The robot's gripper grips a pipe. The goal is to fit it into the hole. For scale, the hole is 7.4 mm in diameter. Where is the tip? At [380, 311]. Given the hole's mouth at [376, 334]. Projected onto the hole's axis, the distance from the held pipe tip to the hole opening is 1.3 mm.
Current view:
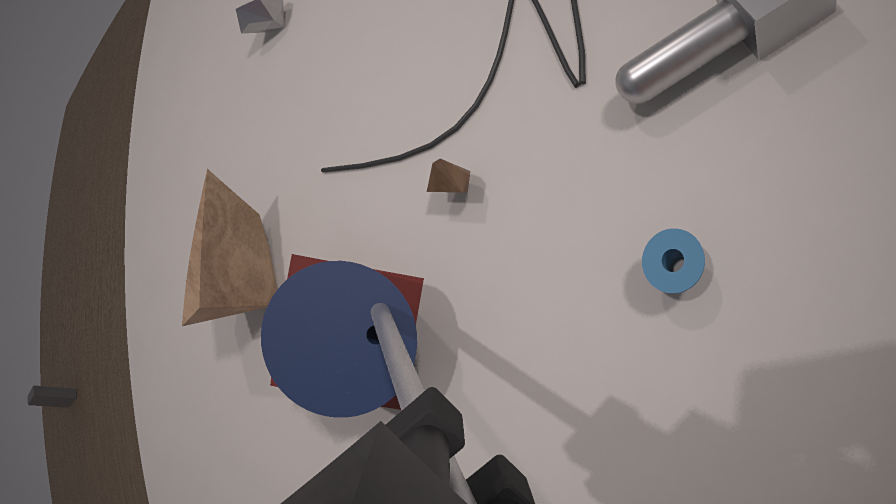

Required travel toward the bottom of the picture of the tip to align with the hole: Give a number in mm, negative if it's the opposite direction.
+8.7
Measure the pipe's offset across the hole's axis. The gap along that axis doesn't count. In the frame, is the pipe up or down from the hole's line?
It's up from the line in the frame.
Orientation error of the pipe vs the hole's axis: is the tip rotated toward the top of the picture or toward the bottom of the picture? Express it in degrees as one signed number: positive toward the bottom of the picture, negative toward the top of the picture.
-17
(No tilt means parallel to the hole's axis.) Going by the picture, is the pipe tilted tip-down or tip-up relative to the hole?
tip-up
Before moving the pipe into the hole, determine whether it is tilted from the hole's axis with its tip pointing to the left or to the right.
Left
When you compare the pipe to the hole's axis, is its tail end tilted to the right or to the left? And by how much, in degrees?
Right, 8°
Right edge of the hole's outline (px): [385, 334]
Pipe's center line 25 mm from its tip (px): [389, 336]
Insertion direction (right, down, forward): [-0.12, 0.08, 0.99]
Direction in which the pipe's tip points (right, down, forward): [-0.24, -0.21, 0.95]
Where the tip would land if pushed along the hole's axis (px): [380, 311]
